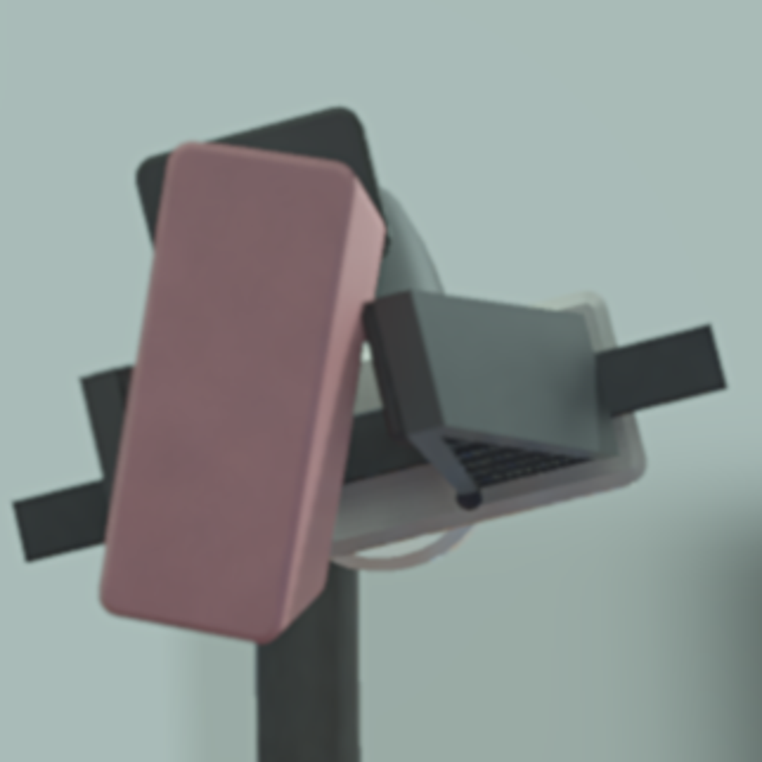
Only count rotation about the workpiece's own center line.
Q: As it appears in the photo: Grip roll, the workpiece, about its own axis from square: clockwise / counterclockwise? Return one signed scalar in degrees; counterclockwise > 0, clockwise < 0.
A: -24

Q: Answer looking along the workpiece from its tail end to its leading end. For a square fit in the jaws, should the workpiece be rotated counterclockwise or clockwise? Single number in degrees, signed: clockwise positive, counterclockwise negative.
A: +24

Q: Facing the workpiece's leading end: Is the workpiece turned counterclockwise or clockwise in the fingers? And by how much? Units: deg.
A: 24 degrees clockwise

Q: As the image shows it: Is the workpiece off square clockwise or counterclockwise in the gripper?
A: Clockwise
